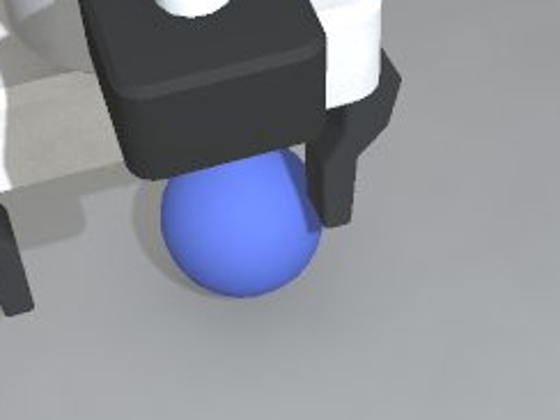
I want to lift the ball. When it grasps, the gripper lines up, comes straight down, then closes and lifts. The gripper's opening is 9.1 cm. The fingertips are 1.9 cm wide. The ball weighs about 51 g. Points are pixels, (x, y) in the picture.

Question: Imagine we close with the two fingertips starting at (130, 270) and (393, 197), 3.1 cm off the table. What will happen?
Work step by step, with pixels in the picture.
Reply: Way in: clear.
The fingers overlap it by 2.3 cm from their tips.
Width at the pads: 5.1 cm
Once gripped, the pads press on it about 20° from head-on.
Weight: about 51 g
Center of mass: (242, 216), 1.4 cm horizontally from the middle of where it's gripped
The pads can hold that.
Answer: It's held firmly, and lifts cleanly.
